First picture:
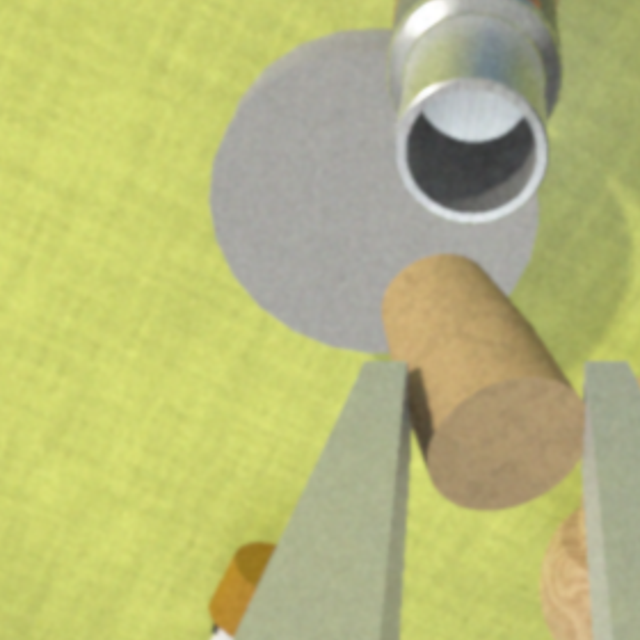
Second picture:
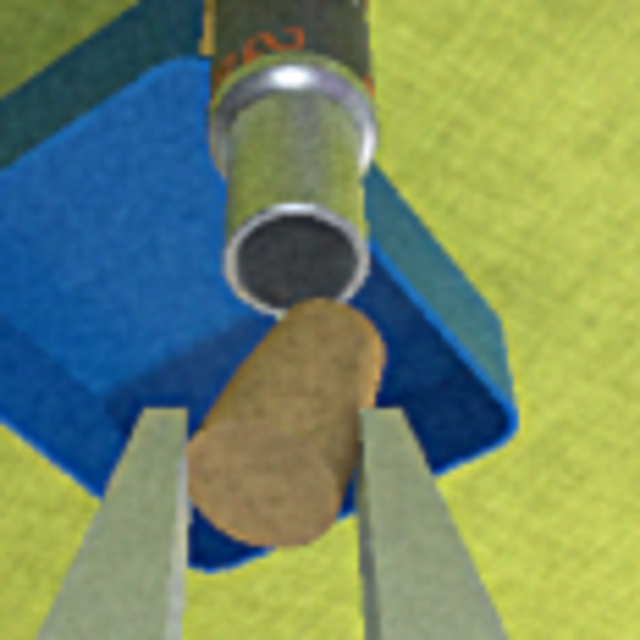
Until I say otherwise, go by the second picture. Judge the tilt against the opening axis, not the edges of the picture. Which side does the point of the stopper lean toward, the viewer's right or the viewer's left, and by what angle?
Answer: The viewer's right, 18°
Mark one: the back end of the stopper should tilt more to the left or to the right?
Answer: right
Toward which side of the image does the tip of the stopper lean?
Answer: Right
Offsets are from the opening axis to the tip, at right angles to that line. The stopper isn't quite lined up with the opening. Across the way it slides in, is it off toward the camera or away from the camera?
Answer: toward
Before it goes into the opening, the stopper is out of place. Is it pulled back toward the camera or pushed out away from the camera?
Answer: Pulled back
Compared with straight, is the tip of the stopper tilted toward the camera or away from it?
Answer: The tip is tilted 8° away from the camera.
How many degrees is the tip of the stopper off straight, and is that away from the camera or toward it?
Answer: 8°, away from the camera
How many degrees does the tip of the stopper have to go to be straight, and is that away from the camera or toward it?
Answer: 8°, toward the camera
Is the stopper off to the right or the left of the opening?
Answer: It's off to the right.
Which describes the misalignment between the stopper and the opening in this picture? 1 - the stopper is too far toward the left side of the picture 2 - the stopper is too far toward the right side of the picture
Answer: 2
